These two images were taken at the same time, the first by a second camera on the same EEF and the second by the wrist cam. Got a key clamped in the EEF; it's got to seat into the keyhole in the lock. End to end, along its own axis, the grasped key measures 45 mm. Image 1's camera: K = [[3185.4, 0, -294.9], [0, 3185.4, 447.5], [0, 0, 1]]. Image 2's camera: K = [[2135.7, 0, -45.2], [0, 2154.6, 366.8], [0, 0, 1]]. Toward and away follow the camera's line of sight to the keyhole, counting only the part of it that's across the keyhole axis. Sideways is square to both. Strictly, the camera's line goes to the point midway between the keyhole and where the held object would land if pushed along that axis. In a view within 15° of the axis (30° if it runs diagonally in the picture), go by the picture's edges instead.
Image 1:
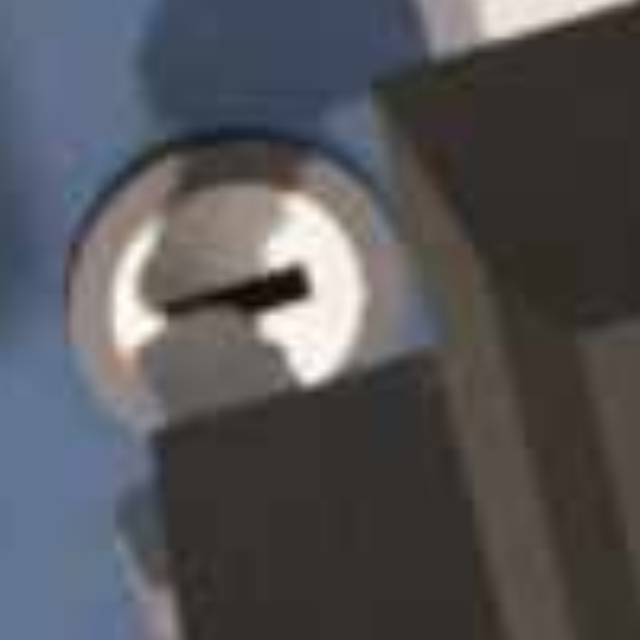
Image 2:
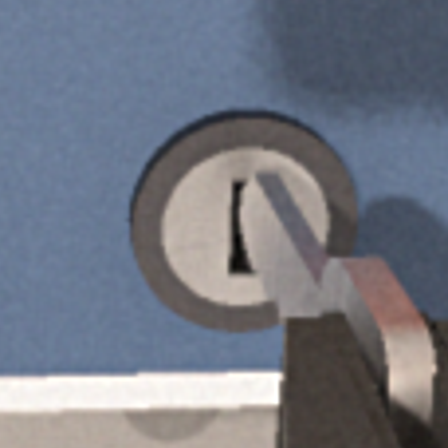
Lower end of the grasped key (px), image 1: [193, 331]
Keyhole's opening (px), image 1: [237, 302]
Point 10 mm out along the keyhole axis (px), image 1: [265, 361]
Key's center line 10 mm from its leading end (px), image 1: [224, 376]
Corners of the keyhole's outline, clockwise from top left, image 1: [158, 306], [304, 258], [316, 298], [171, 346]
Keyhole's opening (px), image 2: [245, 227]
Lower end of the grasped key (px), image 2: [253, 205]
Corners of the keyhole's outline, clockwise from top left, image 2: [231, 179], [262, 178], [258, 275], [228, 276]
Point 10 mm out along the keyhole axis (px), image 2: [262, 271]
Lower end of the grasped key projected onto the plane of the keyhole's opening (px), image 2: [248, 194]
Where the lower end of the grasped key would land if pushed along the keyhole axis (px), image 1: [187, 316]

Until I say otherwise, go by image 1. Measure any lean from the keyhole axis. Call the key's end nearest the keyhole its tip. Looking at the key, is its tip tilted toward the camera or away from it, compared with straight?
away

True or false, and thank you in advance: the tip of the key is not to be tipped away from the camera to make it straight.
True
